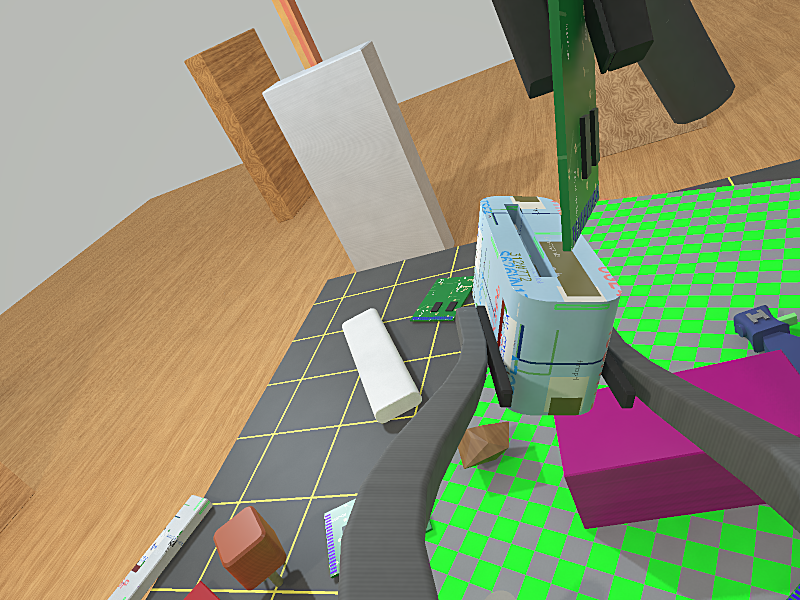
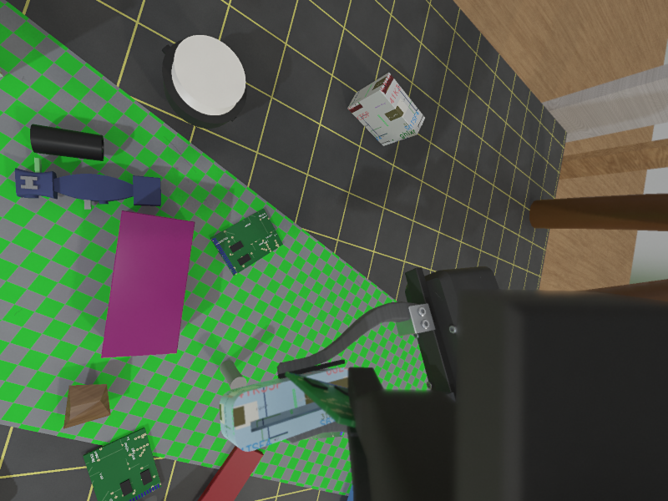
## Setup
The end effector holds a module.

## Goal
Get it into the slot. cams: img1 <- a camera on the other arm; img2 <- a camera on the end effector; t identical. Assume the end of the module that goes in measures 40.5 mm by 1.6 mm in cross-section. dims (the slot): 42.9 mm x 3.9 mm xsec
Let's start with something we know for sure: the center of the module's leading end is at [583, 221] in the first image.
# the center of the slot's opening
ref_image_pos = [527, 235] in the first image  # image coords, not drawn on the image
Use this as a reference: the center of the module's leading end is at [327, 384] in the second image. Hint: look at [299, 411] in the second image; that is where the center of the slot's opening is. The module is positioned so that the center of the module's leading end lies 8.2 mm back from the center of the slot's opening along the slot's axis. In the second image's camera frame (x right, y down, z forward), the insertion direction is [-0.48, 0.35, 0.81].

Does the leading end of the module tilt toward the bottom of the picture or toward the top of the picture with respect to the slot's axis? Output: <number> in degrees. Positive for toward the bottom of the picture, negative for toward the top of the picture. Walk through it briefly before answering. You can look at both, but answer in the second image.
Leading end at [327, 384]
20 mm back along its center line: [346, 397]
If it were straight, that would be at [352, 385]
The difference has a component of 12.3 px toward the bottom of the picture
At about 2.86 px/mm, that's 12.3 / 2.86 = 4.3 mm
Its back end leans asin(4.3 / 20) = 12° that way, so its leading end points toward the top of the picture
So: -12
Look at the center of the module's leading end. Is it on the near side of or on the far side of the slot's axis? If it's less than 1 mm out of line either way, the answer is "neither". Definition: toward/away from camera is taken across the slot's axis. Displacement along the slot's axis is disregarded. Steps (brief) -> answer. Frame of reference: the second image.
The second image: leading end at [327, 384], slot at [299, 411]
The first image: leading end at [583, 221], slot at [527, 235]
Let g be the gap along the axis, d the offset away from the second image's camera, and s the offset downward in the second image
s ≈ -11.9 mm
In the second image it looks 9.8 mm out along the axis: 0.41 g + 0.91 d + 0.09 s = 9.8
In the first image it looks 4.1 mm out along the axis: 0.92 g - 0.38 d + 0.03 s = 4.1
Solving: g = 8.2 mm, d = 8.2 mm
So: far side
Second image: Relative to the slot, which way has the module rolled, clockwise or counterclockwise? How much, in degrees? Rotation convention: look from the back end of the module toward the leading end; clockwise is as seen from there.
25° clockwise
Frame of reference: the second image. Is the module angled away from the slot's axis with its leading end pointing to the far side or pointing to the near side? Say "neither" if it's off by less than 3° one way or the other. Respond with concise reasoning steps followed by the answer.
Leading end at [327, 384]
20 mm back along its center line: [346, 397]
If it were straight, that would be at [352, 385]
The difference has a component of 4.1 px to the near side
At about 2.2 px/mm, that's 4.1 / 2.2 = 1.9 mm
Its back end leans asin(1.9 / 20) = 5° that way, so its leading end points to the far side
So: far side
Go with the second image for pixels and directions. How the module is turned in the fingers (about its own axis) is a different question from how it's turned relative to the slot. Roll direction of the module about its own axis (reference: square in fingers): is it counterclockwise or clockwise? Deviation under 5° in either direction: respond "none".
clockwise
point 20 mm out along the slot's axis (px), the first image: [538, 151]
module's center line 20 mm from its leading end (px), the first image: [579, 124]
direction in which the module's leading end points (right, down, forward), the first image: [0.16, 0.92, 0.35]
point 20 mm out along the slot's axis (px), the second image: [320, 416]
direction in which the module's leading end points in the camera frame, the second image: [-0.36, 0.17, 0.92]
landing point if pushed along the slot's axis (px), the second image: [319, 384]
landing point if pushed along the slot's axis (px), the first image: [576, 256]
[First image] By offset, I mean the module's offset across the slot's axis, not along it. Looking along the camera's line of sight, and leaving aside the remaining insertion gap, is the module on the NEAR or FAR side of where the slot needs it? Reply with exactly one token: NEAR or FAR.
NEAR
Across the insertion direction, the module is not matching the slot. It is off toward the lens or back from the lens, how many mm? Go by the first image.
Toward the lens, 8.6 mm.
